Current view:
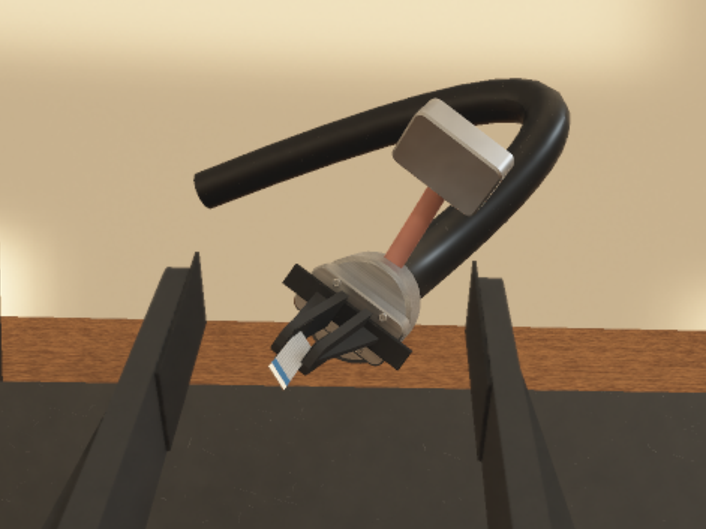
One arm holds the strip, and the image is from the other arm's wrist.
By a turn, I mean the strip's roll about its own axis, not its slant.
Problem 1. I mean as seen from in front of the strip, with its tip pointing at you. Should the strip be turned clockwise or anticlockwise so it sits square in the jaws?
anticlockwise
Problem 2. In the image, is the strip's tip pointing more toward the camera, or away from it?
toward
